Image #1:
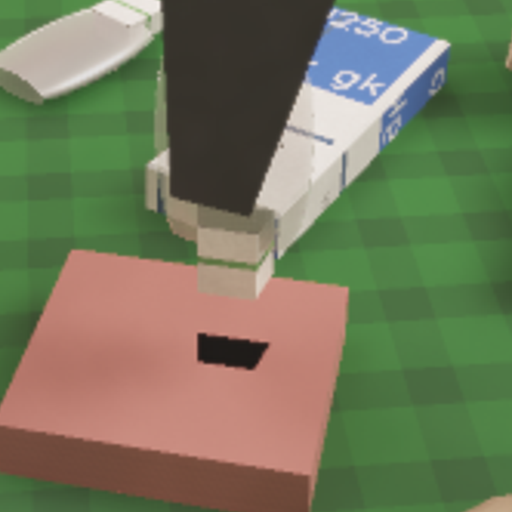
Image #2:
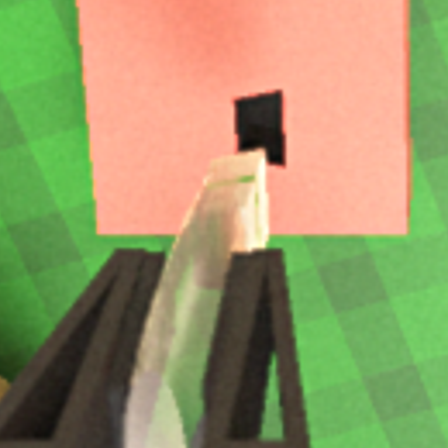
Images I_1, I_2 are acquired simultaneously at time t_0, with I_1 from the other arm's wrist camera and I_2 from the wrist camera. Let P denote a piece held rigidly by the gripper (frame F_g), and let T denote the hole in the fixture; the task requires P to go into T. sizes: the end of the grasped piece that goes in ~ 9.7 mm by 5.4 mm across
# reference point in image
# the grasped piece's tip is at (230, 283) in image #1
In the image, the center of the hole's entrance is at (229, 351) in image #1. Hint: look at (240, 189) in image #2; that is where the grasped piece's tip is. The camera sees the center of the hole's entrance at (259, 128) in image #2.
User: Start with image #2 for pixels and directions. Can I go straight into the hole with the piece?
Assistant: Yes. It's lined up and straight, so slide it straight in.
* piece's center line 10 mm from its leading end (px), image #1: (232, 220)
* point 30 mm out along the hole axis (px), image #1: (233, 163)
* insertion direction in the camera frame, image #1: [-0.01, 0.79, 0.61]
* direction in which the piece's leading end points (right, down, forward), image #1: [0.00, 0.79, 0.61]
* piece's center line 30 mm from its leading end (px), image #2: (171, 405)
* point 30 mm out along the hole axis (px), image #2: (202, 309)
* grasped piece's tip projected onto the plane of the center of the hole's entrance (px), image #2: (259, 128)
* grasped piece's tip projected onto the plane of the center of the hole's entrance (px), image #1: (229, 351)
